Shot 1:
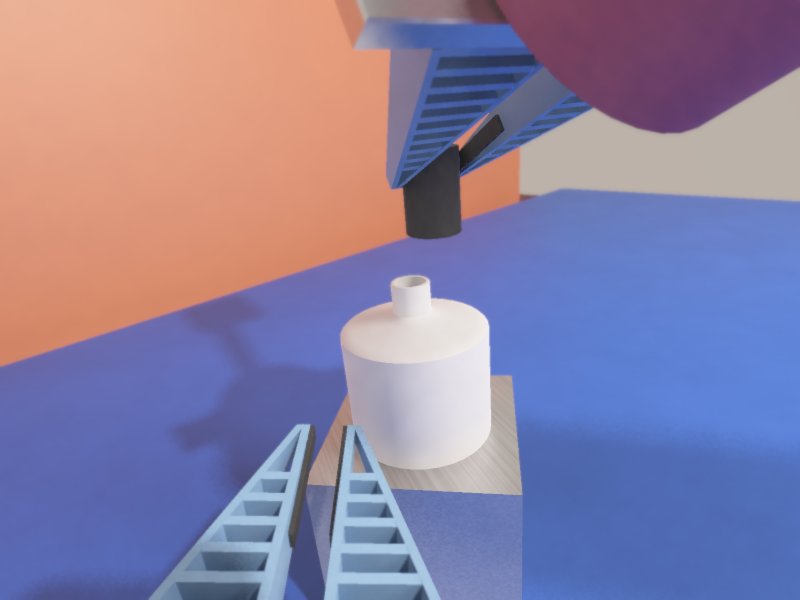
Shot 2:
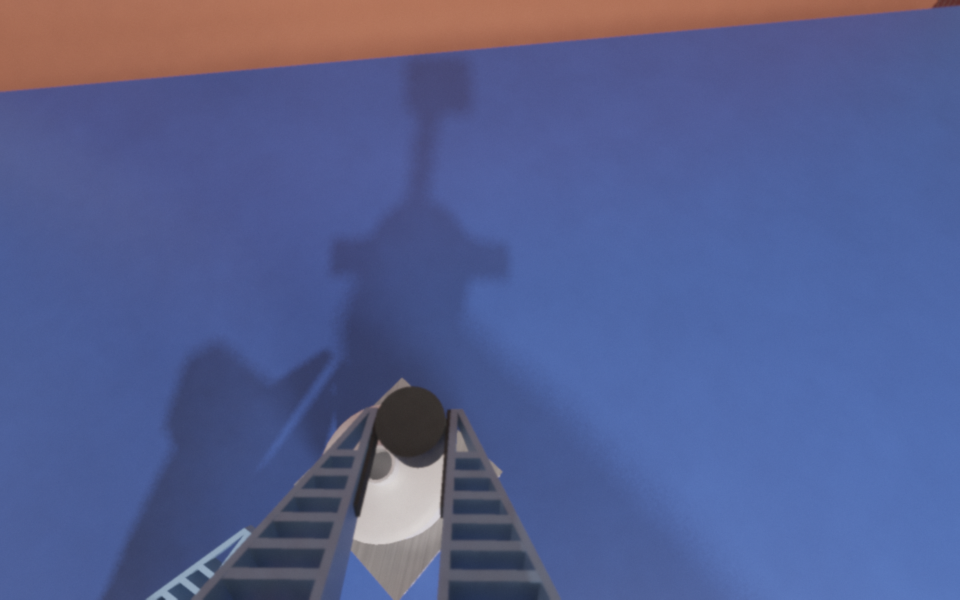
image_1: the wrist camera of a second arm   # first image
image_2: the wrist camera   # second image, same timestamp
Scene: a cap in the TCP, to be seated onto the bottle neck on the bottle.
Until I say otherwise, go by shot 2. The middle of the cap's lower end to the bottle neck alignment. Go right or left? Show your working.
Leading end at [419, 437], bottle neck at [377, 463]
Gap along the axis ≈ 11.7 mm
Pushed straight on, it lands at [423, 443]
Its miss has a component of 44.6 px right
Scale that way ≈ 2.98 px/mm
Offset = 44.6 / 2.98 = 15.0 mm
So: Left
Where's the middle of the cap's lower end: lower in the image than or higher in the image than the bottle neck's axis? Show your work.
Leading end at [419, 437], bottle neck at [377, 463]
Gap along the axis ≈ 11.7 mm
Pushed straight on, it lands at [423, 443]
Its miss has a component of 20.6 px toward the top of the picture
Scale that way ≈ 3.13 px/mm
Offset = 20.6 / 3.13 = 6.6 mm
So: Higher
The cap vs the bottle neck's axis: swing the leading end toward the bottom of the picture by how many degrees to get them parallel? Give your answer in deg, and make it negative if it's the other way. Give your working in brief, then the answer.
Leading end at [419, 437]
20 mm back along its center line: [413, 425]
If it were straight, that would be at [412, 425]
The difference has a component of 0.4 px toward the bottom of the picture
At about 3.72 px/mm, that's 0.4 / 3.72 = 0.1 mm
Its back end leans asin(0.1 / 20) = 0° that way
So: 0
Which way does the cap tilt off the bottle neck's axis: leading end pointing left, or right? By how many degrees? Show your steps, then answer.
Leading end at [419, 437]
20 mm back along its center line: [413, 425]
If it were straight, that would be at [412, 425]
The difference has a component of 0.4 px right
At about 3.64 px/mm, that's 0.4 / 3.64 = 0.1 mm
Its back end leans asin(0.1 / 20) = 0° that way
So: 0°
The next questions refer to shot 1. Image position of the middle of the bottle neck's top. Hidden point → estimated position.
[409, 281]
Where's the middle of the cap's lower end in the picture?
[433, 232]
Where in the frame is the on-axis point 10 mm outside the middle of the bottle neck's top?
[407, 250]
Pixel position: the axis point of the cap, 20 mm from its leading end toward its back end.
[430, 170]
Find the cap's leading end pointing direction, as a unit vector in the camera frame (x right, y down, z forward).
[0.08, 0.92, 0.37]
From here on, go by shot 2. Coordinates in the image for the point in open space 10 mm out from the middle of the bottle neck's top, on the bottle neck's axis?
[371, 460]
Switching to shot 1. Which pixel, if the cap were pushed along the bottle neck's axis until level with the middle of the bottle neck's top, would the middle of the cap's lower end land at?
[436, 266]
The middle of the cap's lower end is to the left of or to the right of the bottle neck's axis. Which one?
Right
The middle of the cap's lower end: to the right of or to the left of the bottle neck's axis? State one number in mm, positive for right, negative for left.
8.9
